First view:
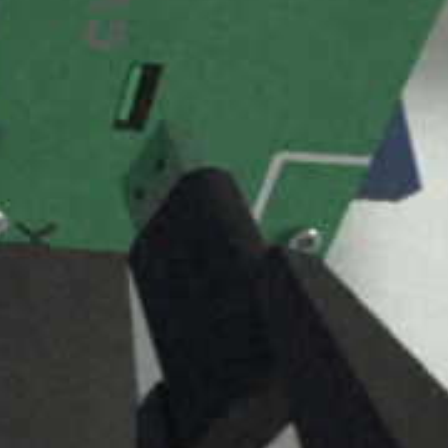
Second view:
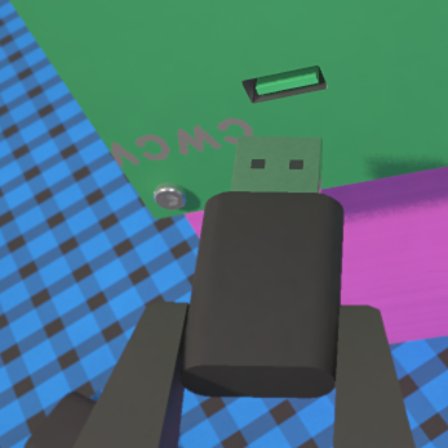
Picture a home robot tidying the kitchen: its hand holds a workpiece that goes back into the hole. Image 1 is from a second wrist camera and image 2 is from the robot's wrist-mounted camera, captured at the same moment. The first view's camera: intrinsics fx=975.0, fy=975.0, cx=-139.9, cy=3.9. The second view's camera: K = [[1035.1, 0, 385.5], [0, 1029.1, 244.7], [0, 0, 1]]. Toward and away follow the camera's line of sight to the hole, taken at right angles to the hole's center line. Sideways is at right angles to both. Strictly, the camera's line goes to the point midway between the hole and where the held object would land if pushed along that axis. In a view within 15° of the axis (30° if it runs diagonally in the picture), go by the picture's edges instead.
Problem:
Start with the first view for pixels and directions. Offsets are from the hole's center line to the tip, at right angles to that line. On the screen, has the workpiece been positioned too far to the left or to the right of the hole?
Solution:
It has been positioned too far to the left.
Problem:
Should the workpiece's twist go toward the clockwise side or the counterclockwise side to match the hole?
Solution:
counterclockwise
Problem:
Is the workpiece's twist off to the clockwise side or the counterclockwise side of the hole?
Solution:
clockwise
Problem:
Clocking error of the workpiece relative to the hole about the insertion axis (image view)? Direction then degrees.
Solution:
CW 16 deg
